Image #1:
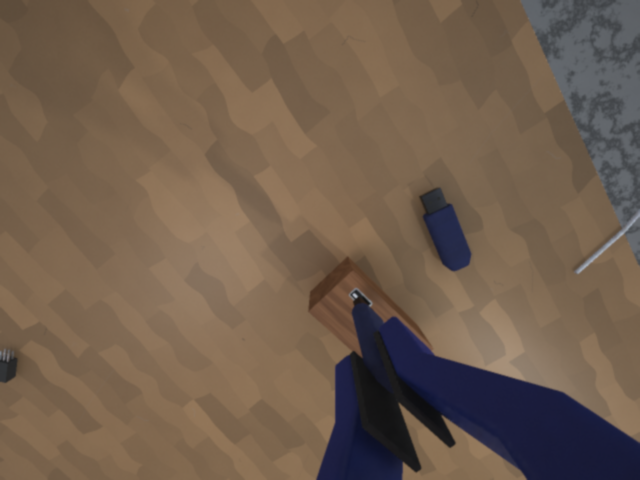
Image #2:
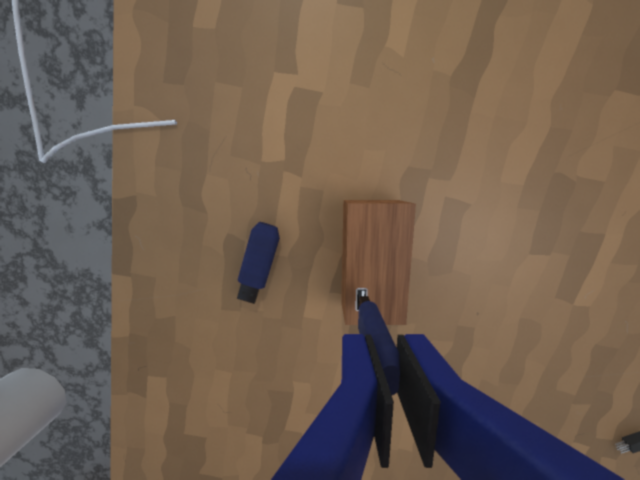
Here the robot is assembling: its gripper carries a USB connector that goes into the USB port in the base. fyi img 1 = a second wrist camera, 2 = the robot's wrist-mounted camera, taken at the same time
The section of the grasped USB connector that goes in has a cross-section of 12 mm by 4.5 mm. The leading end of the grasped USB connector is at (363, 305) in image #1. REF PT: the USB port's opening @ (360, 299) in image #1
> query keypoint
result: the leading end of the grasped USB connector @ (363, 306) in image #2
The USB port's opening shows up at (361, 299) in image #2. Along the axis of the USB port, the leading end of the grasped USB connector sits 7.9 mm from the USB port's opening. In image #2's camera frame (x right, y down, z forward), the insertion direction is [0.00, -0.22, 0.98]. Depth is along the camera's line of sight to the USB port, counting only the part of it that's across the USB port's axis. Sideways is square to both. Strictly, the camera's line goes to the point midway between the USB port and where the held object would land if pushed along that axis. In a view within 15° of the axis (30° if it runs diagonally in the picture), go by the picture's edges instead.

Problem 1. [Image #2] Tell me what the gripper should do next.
It's lined up and straight, so slide it straight in.
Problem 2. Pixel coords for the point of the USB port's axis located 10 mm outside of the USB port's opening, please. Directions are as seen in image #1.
(363, 307)
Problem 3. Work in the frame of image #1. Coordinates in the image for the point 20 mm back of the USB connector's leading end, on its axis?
(370, 326)
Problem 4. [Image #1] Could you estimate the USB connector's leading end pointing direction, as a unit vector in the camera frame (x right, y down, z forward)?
[0.00, -0.22, 0.98]
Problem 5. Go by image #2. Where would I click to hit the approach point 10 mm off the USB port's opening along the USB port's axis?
(364, 308)
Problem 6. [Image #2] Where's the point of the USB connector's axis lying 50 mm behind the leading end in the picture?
(388, 375)
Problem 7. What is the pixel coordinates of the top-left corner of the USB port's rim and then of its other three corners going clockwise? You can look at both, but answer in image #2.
(357, 289), (366, 289), (365, 309), (356, 309)
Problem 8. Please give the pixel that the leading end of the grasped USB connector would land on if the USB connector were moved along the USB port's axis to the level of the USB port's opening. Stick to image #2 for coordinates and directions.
(361, 299)
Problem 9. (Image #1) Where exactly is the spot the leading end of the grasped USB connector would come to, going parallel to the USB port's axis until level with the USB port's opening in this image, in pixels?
(361, 299)
